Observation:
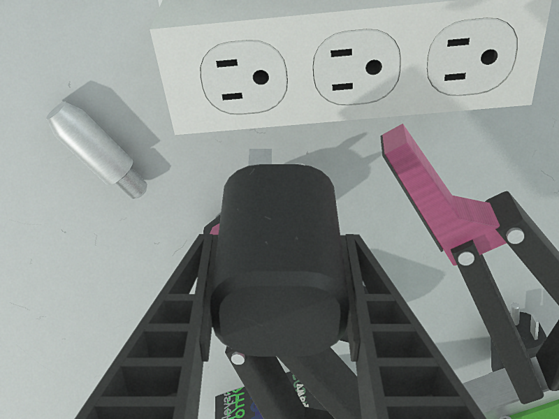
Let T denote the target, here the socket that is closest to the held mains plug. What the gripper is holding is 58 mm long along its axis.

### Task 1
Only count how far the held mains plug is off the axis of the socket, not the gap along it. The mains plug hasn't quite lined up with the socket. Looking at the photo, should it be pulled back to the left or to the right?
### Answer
It should be pulled back to the left.
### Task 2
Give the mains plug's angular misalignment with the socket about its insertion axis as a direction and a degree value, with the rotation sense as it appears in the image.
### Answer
clockwise 6 deg
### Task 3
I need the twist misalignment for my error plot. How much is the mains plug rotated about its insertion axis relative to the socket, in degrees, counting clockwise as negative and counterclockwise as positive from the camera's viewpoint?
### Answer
-6°
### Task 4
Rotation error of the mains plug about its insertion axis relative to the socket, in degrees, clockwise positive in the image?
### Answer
+6
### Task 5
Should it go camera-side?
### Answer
Yes.
